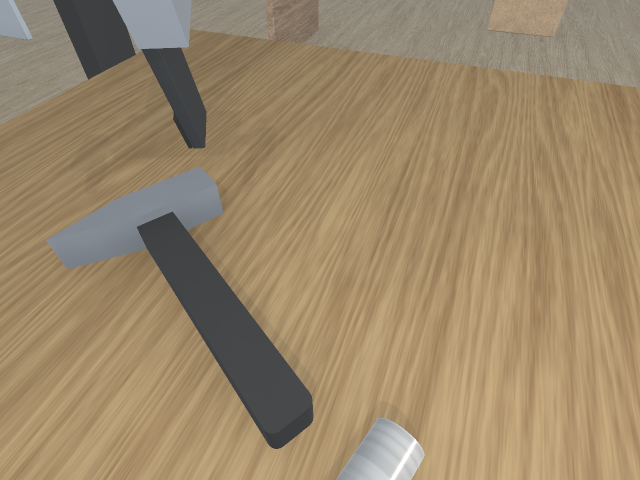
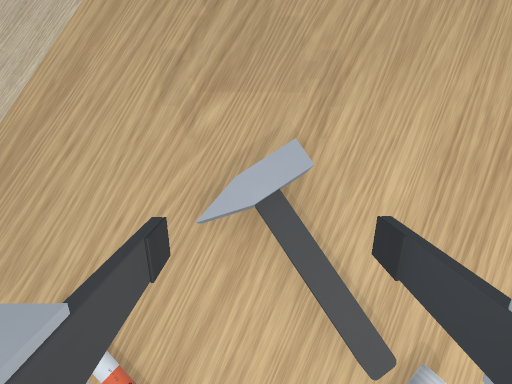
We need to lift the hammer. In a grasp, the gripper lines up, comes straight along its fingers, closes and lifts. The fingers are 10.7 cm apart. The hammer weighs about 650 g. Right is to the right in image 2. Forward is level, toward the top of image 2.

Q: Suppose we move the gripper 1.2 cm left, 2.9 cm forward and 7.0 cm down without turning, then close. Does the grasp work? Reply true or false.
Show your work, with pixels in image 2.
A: Open fingertips: (185, 197) and (315, 197)
Their height above the table: 3.6 cm
Way in: clear.
Between the pads: nothing. They close 0.3 cm short of it.
Answer: false

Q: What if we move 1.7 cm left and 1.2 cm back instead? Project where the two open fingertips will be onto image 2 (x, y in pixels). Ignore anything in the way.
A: (134, 260) and (343, 259)

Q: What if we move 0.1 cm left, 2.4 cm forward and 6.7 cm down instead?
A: (197, 203) and (329, 203)

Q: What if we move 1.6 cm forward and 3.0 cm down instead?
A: (185, 209) and (349, 209)

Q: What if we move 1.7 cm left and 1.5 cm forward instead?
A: (138, 208) and (340, 207)
